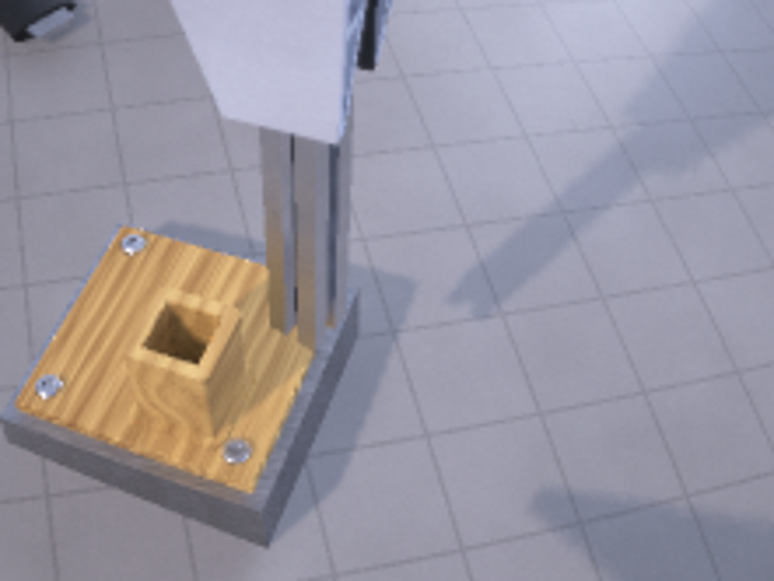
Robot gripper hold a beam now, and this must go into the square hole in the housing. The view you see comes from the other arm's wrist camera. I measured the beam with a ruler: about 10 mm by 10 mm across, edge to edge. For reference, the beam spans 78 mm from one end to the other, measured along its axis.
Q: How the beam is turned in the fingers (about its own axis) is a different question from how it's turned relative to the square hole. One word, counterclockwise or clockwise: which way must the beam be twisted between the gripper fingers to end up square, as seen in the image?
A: counterclockwise
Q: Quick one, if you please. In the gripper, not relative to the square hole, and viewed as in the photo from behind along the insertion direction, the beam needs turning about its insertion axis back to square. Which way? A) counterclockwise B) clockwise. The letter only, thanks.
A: A
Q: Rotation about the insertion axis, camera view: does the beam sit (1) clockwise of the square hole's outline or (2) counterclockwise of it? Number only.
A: 1
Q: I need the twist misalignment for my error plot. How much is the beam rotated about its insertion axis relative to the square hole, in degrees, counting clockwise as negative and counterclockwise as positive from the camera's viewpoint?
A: -16°
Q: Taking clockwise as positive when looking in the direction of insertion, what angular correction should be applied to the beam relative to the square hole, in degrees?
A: -16°
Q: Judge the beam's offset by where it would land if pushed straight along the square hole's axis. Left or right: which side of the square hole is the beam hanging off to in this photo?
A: right
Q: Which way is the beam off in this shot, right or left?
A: It's off to the right.
